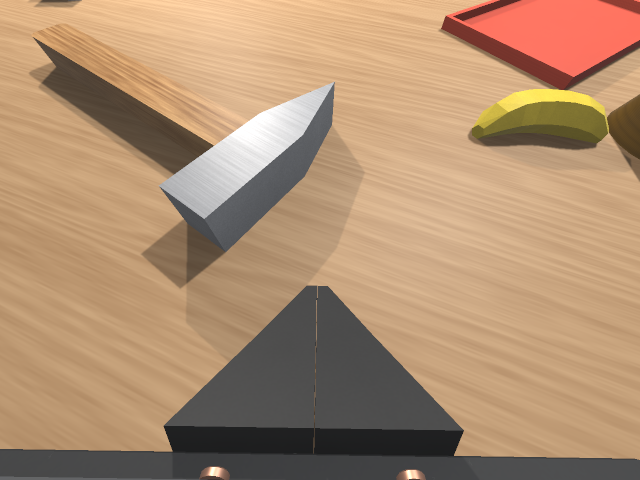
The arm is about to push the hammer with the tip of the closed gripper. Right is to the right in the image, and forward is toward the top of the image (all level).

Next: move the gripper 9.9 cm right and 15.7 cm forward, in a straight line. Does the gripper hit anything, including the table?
No

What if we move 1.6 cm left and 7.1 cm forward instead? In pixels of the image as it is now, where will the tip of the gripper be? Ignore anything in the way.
(290, 175)

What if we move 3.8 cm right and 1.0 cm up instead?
(411, 287)

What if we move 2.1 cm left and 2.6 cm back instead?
(261, 360)

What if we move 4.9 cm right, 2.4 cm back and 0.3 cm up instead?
(444, 353)

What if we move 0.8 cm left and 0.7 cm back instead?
(298, 310)
